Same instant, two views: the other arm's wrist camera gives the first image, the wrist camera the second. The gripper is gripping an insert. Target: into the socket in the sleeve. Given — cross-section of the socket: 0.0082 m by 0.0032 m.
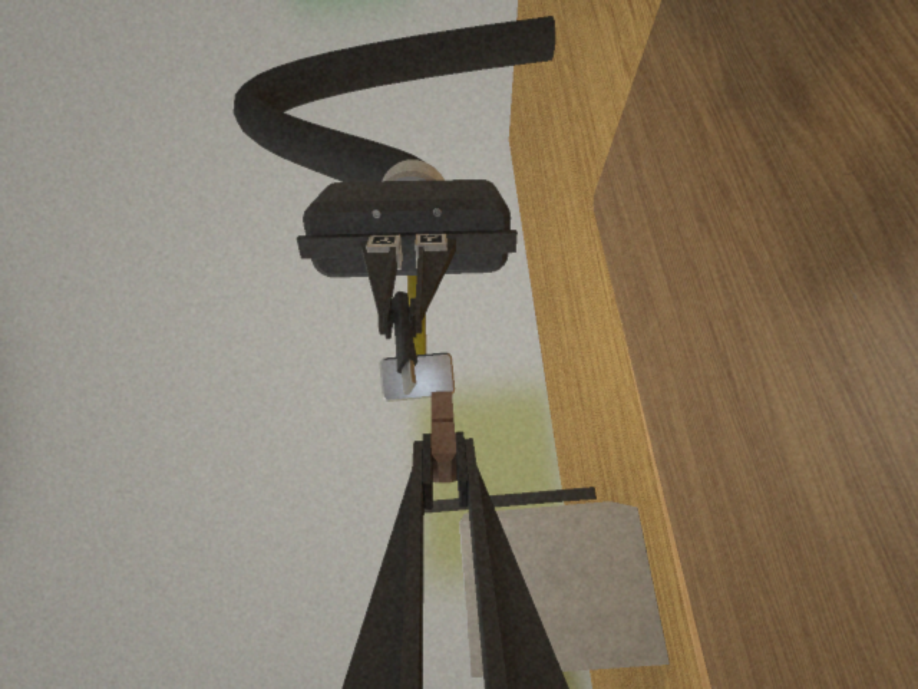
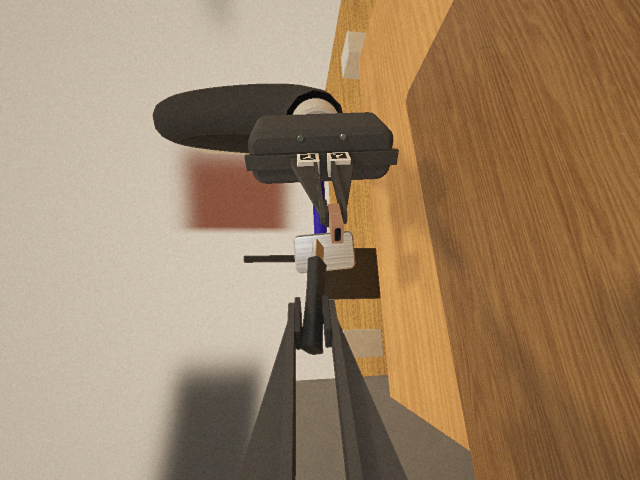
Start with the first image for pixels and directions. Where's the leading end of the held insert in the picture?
[410, 388]
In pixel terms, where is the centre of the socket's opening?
[442, 405]
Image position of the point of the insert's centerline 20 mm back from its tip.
[404, 345]
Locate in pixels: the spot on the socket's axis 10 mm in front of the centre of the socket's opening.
[441, 383]
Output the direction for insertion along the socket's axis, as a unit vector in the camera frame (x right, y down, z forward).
[0.06, 0.57, -0.82]
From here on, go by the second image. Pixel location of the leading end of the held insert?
[318, 244]
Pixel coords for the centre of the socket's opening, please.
[337, 234]
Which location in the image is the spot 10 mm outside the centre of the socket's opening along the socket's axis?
[340, 246]
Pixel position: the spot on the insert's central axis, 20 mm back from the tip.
[315, 283]
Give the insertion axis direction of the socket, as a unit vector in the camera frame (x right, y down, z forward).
[-0.07, -0.59, 0.80]
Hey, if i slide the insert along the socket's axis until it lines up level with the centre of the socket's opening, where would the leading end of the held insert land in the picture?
[316, 221]
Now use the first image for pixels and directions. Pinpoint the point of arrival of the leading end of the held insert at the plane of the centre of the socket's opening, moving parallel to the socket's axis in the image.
[407, 427]
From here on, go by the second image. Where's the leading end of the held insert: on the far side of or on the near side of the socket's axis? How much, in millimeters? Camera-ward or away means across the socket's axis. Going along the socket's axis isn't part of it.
9.8 mm to the near side
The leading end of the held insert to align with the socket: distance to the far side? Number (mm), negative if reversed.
9.8
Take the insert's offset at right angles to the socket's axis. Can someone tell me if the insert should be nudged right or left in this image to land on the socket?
It should be nudged right.
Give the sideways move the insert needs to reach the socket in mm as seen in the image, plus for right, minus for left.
+9.6 mm
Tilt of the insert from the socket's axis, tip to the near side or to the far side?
near side
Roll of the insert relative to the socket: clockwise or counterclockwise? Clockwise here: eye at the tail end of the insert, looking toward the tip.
counterclockwise
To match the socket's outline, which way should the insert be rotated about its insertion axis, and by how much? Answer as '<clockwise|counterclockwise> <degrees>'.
clockwise 27
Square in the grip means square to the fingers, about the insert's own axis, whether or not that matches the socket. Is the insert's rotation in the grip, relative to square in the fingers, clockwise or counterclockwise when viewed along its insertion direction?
Counterclockwise
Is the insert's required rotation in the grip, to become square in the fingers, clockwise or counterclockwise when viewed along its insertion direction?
Clockwise
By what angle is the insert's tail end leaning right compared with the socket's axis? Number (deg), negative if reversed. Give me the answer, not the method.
-8
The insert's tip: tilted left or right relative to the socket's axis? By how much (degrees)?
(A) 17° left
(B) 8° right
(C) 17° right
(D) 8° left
B
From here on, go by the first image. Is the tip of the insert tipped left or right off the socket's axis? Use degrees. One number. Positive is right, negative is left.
8
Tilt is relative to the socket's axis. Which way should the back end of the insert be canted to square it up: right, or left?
It should be canted right.
